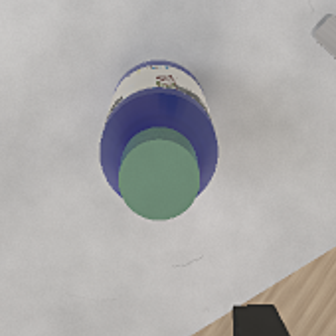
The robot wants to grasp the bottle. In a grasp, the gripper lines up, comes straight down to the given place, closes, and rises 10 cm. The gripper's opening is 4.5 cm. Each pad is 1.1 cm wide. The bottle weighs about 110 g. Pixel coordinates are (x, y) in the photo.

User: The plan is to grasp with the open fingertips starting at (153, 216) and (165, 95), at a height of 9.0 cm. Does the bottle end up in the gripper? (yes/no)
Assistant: yes
